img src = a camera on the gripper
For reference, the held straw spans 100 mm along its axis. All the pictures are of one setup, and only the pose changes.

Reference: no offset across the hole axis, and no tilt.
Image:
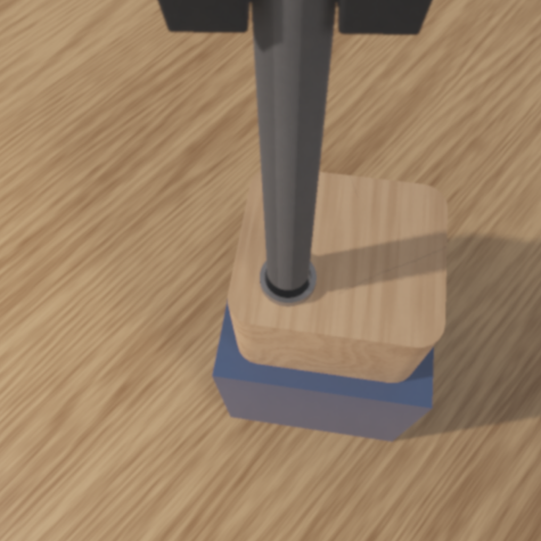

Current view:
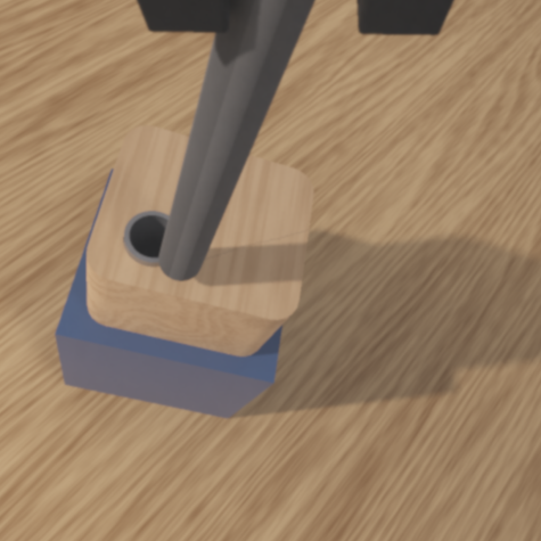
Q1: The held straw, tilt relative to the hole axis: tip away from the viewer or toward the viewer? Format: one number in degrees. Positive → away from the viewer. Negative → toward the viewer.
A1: 0.0
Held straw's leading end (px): (180, 261)
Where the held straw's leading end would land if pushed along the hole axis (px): (179, 264)
